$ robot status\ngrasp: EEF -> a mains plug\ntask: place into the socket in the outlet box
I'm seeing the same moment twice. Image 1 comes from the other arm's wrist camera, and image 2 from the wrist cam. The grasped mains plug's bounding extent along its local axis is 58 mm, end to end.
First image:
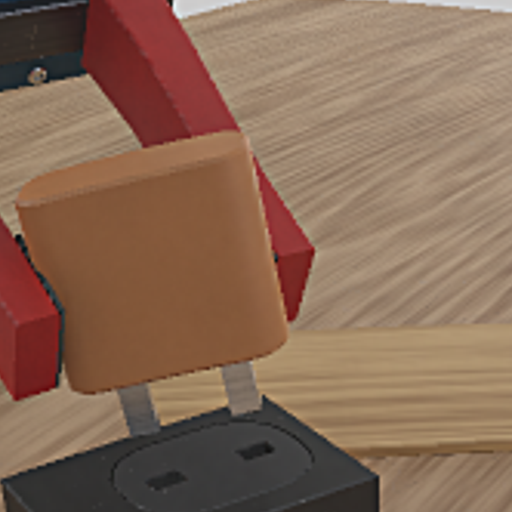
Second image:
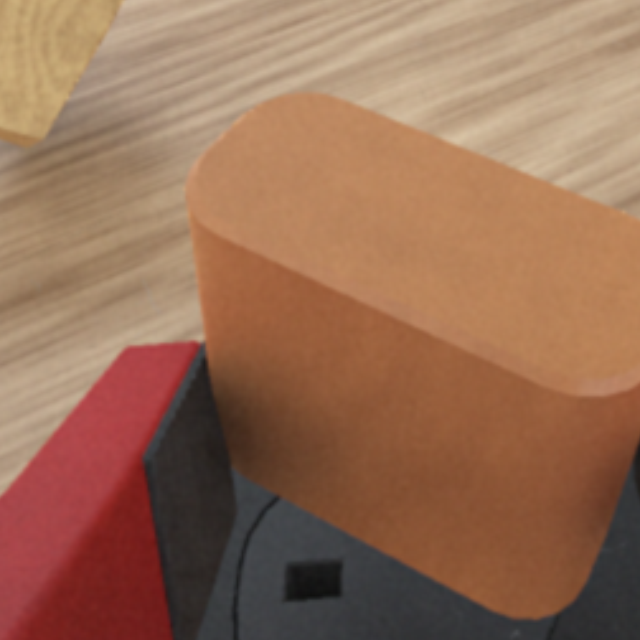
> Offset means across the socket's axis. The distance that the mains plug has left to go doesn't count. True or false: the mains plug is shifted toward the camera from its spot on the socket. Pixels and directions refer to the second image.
True

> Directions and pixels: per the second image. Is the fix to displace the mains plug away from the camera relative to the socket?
Yes

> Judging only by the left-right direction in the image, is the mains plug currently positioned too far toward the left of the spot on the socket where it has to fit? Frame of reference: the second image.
No

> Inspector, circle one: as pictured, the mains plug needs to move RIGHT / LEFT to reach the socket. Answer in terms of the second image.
Left

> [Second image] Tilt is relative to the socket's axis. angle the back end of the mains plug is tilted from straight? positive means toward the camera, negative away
+6°

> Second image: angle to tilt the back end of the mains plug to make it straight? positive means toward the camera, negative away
-6°

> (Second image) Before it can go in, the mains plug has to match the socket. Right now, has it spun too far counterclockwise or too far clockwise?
clockwise

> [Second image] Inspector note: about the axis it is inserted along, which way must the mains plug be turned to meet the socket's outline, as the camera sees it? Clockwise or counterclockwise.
counterclockwise

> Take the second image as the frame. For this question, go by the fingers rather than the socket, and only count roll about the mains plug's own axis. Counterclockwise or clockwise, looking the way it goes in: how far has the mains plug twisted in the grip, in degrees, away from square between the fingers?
clockwise, 30 degrees

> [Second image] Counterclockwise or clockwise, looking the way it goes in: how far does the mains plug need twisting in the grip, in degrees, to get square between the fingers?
counterclockwise, 30 degrees

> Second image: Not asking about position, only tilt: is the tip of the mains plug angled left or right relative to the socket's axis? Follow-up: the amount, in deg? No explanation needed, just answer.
left, 7°

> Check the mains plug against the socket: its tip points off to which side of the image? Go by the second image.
Left
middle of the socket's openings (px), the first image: [211, 464]
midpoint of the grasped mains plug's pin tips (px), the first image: [196, 420]
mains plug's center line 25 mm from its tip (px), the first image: [168, 314]
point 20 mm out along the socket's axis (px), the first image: [205, 381]
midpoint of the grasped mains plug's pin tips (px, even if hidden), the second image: [405, 533]
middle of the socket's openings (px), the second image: [396, 573]
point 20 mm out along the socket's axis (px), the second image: [379, 486]
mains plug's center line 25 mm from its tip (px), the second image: [415, 422]
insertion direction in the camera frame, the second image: [0.07, 0.78, 0.62]
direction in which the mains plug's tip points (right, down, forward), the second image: [-0.08, 0.74, 0.67]
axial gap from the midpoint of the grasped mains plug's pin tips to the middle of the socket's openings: 11.0 mm
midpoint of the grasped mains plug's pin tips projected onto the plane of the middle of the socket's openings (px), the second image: [413, 578]
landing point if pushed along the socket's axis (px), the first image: [200, 466]
